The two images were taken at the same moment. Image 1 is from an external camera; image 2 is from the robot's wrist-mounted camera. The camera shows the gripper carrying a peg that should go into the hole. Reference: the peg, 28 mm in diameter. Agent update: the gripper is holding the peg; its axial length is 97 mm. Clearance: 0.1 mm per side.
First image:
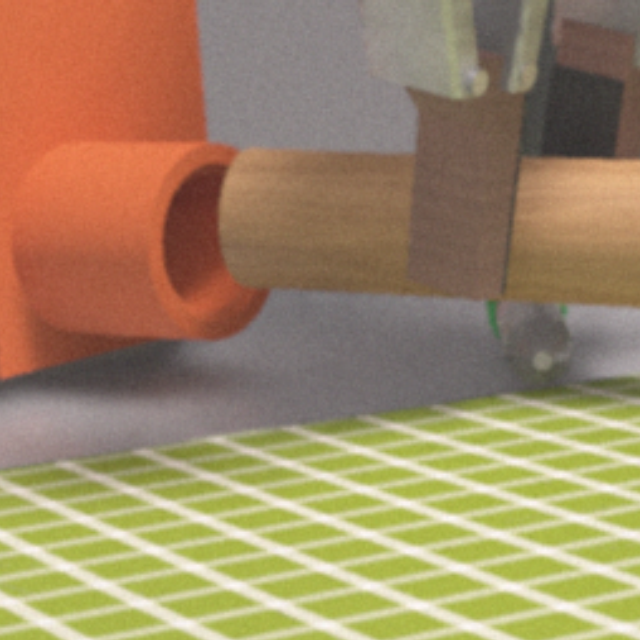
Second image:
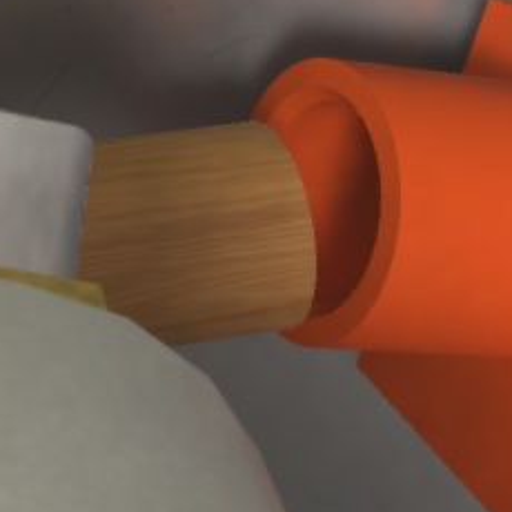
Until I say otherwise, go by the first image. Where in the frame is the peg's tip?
(250, 218)
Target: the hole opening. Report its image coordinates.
(215, 242)
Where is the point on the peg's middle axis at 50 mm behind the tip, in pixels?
(478, 228)
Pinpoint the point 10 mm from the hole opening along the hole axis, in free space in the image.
(252, 243)
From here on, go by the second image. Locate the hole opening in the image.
(308, 200)
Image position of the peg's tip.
(268, 224)
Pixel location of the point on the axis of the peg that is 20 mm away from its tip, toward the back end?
(126, 243)
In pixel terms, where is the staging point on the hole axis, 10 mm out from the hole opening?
(245, 194)
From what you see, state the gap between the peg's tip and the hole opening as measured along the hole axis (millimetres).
8.5 mm
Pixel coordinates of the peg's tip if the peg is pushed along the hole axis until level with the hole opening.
(322, 228)
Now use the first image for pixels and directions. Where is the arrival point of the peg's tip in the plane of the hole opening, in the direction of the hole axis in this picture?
(219, 217)
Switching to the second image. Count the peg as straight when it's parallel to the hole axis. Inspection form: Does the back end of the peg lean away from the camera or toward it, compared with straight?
The back end leans 9° away from the camera.
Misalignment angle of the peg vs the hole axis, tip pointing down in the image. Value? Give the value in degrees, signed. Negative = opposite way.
-12
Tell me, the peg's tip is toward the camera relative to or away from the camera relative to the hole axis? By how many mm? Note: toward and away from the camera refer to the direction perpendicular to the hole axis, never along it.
toward, 3.7 mm
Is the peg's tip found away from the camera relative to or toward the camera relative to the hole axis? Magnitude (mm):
toward, 3.7 mm
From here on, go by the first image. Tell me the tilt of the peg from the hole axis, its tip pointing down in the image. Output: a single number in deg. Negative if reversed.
-1
